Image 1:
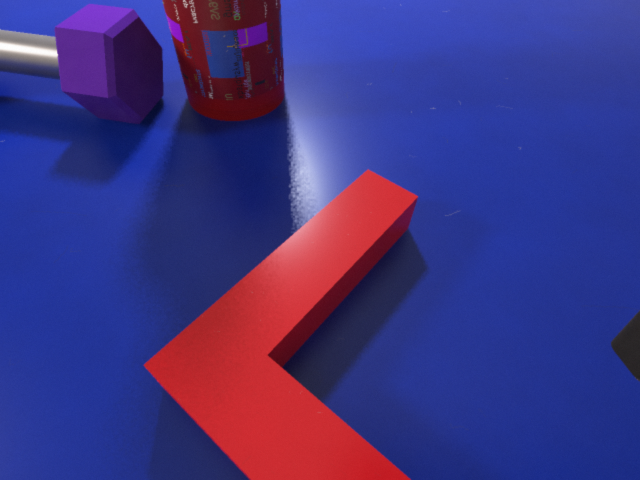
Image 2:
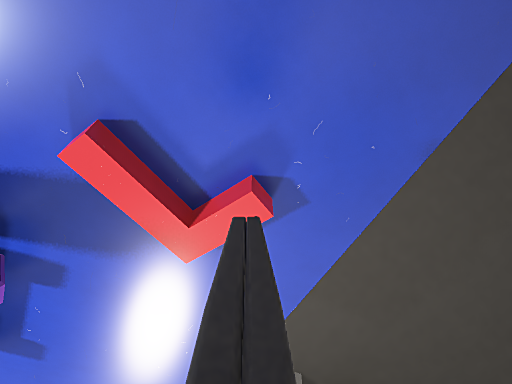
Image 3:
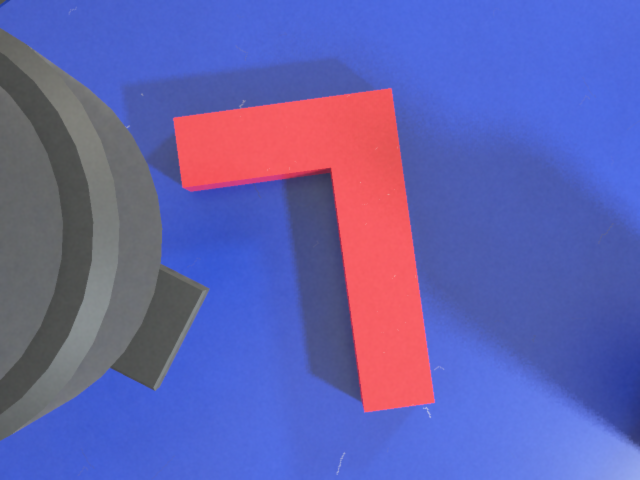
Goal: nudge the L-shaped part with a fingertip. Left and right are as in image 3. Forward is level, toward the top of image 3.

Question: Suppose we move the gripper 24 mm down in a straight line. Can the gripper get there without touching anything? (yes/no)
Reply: yes
